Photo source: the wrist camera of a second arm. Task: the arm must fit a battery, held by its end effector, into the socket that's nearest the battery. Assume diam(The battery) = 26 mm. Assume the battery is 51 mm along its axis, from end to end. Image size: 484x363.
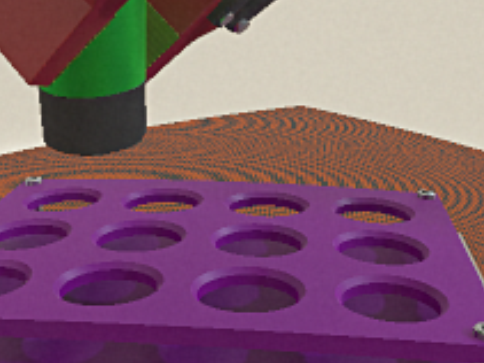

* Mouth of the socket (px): [107, 282]
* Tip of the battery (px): [94, 133]
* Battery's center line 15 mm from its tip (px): [91, 78]
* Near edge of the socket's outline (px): [109, 302]
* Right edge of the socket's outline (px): [157, 278]
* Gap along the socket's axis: 41 mm
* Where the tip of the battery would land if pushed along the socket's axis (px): [104, 281]
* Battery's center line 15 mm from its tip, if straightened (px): [91, 74]
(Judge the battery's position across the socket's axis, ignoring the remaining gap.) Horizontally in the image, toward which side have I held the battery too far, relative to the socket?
The left.
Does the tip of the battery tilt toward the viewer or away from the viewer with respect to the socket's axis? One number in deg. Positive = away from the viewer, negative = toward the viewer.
14
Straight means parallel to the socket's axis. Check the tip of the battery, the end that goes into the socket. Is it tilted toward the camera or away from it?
Away from it
